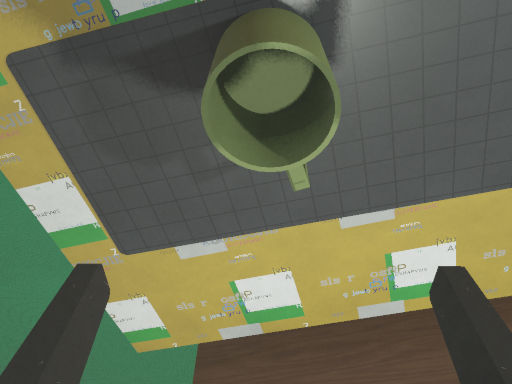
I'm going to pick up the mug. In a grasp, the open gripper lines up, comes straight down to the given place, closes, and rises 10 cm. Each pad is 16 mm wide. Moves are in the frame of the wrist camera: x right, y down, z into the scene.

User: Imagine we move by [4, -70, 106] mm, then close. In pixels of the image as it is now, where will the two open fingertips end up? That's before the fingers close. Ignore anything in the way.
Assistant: [178, 122] and [361, 122]

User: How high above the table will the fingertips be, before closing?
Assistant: 87 mm

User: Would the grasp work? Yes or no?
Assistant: No

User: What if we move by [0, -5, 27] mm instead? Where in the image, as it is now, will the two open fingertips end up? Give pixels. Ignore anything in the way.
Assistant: [130, 250] and [404, 252]
